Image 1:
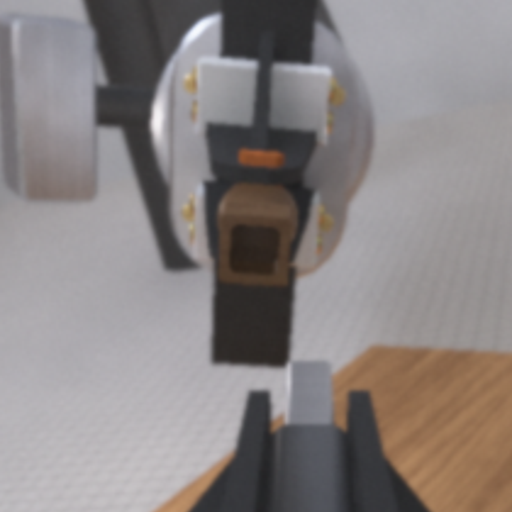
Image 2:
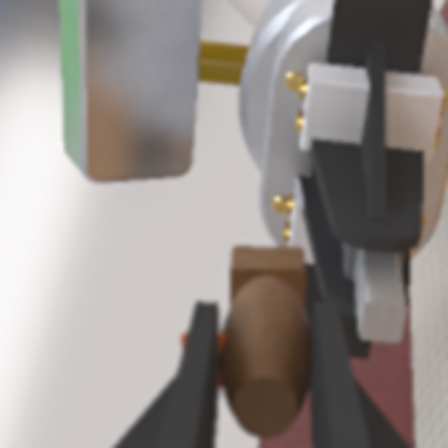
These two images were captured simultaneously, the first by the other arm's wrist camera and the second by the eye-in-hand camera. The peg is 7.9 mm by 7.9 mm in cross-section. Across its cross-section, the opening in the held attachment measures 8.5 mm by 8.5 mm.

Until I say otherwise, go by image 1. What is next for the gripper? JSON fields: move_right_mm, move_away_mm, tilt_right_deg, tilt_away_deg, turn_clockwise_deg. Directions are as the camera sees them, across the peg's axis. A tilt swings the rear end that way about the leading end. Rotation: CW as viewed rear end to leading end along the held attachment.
{"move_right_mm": 11.2, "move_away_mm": 20.8, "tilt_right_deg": 1, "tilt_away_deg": -2, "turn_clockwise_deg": 5}
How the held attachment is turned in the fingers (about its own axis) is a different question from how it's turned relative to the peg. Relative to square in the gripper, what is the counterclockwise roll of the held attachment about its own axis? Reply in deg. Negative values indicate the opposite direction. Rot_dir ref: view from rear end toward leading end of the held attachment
0
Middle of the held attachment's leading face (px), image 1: (254, 250)
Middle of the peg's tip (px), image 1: (309, 381)
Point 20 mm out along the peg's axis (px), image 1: (309, 338)
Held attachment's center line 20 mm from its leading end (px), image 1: (257, 223)
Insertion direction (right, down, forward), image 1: [0.00, 0.49, -0.87]
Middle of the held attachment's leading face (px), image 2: (267, 278)
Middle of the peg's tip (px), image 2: (383, 322)
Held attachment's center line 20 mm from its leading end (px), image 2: (266, 333)
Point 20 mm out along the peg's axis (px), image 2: (390, 381)
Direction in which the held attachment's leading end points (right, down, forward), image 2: [-0.01, -0.50, 0.86]
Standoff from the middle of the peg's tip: 0.0064 m
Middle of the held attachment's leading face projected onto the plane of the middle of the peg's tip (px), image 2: (268, 262)
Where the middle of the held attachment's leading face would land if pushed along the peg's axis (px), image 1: (252, 261)
